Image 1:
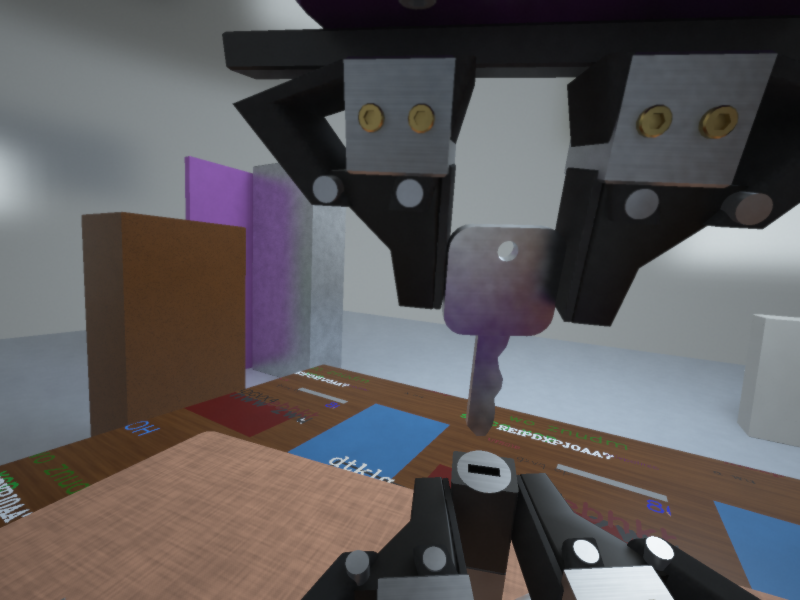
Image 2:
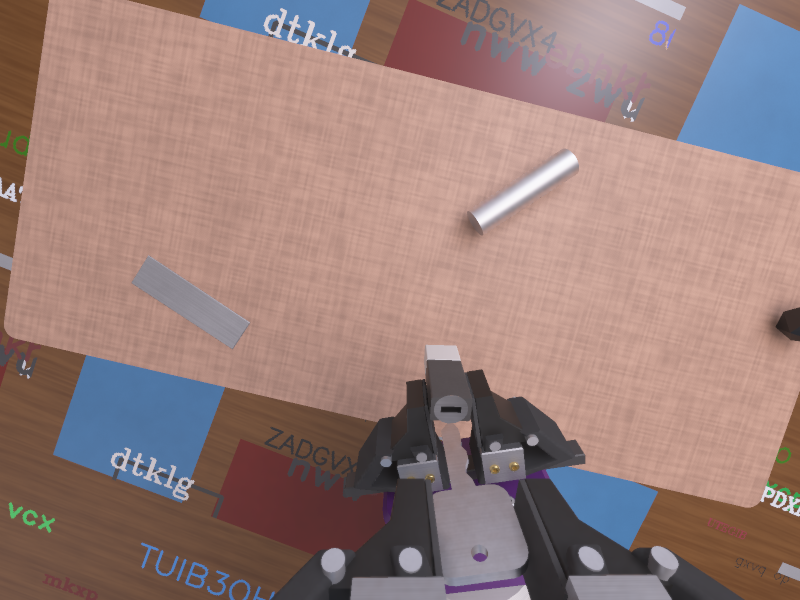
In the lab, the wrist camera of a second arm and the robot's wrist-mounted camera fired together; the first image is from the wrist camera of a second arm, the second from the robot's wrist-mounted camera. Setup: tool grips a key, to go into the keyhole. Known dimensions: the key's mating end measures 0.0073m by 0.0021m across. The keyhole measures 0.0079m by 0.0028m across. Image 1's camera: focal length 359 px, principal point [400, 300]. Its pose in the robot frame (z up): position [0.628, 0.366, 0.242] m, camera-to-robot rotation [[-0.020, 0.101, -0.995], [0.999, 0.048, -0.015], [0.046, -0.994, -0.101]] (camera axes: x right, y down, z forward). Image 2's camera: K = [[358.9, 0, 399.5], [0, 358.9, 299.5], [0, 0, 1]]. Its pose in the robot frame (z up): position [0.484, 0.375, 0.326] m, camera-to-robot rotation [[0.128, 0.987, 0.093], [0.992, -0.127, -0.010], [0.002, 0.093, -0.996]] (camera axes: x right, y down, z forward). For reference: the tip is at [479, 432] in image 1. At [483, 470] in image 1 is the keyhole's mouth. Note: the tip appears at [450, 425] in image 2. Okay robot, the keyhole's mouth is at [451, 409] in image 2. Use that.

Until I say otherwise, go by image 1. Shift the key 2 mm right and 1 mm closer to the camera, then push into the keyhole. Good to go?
Not yet. Tilt the key's rear end 2° left, pivoting on its tip. Twist it 11° clockwise, as seen from its rear end. Then make that move, and push it straight in.
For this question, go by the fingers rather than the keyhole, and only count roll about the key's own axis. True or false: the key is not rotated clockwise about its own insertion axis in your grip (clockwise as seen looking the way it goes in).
True
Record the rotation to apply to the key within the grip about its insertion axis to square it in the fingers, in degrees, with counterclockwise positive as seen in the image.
-11°
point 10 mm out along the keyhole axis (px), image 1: [487, 438]
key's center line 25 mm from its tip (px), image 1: [492, 342]
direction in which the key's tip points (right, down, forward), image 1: [-0.03, 0.93, 0.37]
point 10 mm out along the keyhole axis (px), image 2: [454, 427]
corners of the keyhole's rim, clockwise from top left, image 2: [441, 406], [461, 406], [460, 412], [440, 412]
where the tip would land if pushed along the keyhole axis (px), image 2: [446, 407]
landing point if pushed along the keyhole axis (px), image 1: [476, 466]
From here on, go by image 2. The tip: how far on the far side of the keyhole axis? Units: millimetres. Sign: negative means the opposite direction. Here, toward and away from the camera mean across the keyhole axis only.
-1
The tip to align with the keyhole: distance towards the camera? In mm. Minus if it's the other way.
-1
